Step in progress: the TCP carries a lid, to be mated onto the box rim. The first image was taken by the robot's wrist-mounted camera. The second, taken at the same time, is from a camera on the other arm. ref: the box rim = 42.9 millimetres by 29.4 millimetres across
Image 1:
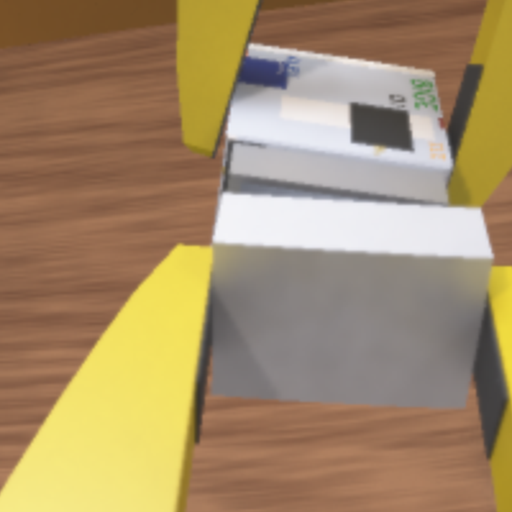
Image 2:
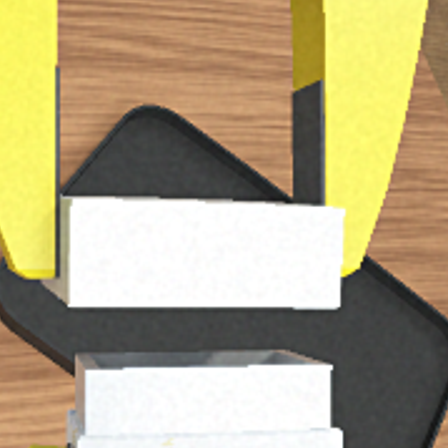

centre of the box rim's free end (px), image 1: (327, 249)
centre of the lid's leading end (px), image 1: (345, 277)
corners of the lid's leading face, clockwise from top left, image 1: (223, 192), (480, 208), (456, 353), (220, 339)
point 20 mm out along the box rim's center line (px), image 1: (327, 314)
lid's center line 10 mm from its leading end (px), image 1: (346, 308)
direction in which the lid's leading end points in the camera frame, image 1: [0.03, -0.42, 0.91]
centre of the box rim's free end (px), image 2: (195, 359)
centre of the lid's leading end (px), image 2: (182, 295)
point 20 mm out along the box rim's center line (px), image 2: (195, 250)
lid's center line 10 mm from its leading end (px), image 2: (184, 239)
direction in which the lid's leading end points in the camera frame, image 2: [-0.03, 0.99, 0.15]
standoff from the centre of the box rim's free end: 11.9 mm
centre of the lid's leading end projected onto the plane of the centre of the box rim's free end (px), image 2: (182, 360)
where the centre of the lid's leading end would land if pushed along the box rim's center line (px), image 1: (344, 240)
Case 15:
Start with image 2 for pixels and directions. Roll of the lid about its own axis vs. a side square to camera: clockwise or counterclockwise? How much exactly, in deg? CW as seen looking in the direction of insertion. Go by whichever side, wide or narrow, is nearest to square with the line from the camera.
16° counterclockwise
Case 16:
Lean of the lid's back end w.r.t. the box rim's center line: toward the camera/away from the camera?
toward
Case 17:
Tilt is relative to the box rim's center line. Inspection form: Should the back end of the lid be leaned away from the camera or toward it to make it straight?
The back end should be leaned 5° away from the camera.
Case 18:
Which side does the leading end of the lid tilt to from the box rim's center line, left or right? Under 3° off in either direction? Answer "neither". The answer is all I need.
neither
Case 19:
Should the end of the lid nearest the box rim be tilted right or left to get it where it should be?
right
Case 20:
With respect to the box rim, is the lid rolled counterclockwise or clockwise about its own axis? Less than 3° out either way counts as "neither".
counterclockwise
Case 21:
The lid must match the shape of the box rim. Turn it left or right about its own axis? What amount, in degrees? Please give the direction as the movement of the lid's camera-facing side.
6° left
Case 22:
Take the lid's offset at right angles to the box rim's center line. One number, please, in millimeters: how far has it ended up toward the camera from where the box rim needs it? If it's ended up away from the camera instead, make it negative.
+3.3 mm
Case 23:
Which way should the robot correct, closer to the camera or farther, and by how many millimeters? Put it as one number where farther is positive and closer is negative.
+3.3 mm
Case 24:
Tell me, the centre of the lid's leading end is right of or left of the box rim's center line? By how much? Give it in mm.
2.4 mm left
